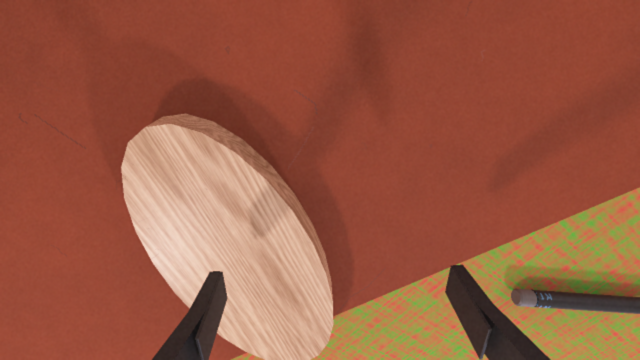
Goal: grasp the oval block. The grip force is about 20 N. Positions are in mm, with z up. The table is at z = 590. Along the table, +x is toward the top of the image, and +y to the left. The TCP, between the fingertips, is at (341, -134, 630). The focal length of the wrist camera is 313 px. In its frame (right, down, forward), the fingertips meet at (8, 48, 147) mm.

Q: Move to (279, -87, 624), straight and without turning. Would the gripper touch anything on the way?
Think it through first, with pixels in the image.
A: Path of the gripper's tip: (337, 281) to (250, 358)
Height above the table: 40 mm to 34 mm
Nothing is in the way.
Answer: No.

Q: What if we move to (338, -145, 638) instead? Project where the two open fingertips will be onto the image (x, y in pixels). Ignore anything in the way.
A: (248, 301) and (477, 294)

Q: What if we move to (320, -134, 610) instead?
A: (239, 285) and (426, 280)
